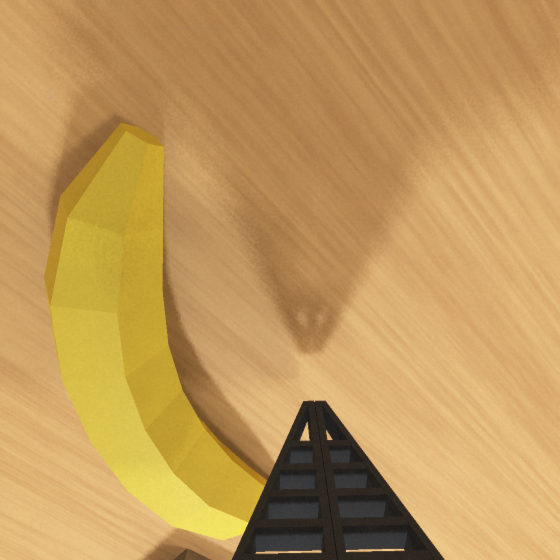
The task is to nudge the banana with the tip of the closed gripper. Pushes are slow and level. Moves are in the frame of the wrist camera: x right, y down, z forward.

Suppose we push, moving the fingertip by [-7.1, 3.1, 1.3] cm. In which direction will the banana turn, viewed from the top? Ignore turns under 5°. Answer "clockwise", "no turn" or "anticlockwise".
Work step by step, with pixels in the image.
The push goes from [313, 409] to [82, 495].
In the image, it goes mostly left.
The center of mass is at [154, 394].
The push's line passes below the center of mass.
Pushing left, below the center of mass, turns it clockwise.
Answer: clockwise
